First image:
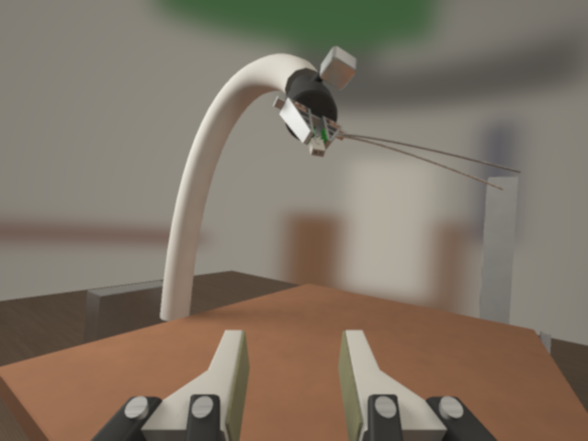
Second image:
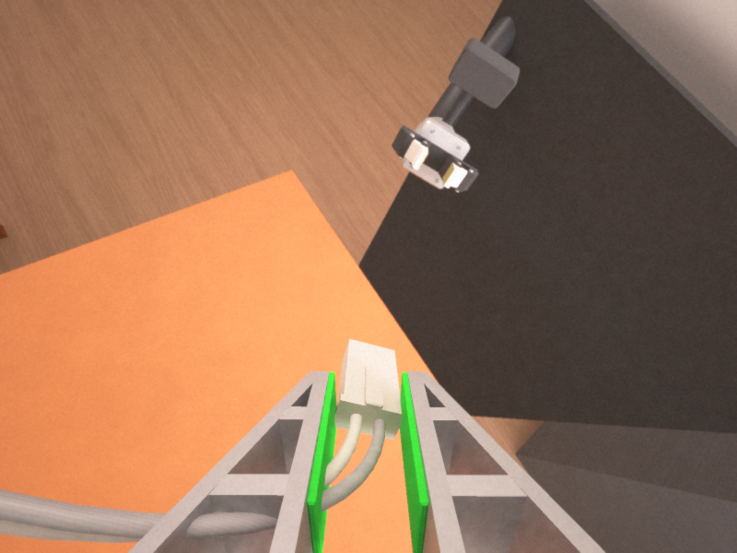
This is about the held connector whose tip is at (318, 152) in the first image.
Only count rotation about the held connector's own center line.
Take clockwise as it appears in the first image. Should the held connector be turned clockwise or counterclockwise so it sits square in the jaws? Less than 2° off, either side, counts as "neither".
Clockwise
